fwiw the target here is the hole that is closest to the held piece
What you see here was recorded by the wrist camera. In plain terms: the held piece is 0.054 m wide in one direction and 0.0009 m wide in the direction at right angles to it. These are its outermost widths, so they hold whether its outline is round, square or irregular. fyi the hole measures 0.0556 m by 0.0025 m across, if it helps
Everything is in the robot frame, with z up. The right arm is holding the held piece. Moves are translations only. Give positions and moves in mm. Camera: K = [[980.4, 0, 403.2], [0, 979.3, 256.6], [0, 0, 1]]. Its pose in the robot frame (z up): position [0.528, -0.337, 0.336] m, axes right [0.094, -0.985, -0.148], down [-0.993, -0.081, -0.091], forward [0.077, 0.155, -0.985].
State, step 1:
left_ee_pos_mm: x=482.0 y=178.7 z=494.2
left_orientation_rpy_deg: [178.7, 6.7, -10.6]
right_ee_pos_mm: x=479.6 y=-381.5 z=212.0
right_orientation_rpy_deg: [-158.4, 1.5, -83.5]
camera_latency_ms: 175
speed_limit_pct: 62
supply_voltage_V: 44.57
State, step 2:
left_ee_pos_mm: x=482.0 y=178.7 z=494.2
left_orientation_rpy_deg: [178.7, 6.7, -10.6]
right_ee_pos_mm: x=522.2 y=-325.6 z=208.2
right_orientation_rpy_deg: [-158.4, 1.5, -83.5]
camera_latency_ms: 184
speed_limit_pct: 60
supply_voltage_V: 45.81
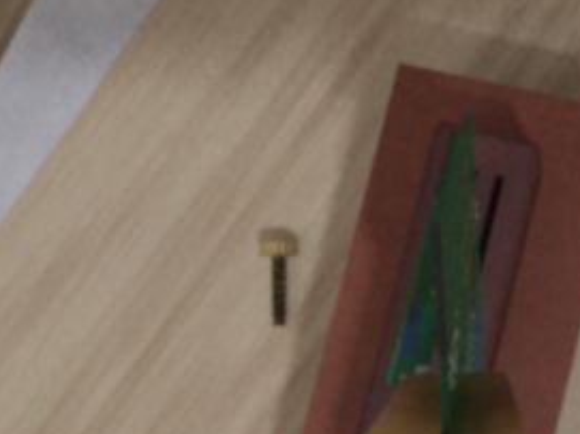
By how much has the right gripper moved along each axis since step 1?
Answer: x=42.6 y=55.9 z=-3.8
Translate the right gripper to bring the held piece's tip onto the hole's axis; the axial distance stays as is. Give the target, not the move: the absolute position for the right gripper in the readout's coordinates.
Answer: x=519.3 y=-320.6 z=208.2
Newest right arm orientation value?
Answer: [-158.4, 1.5, -83.5]
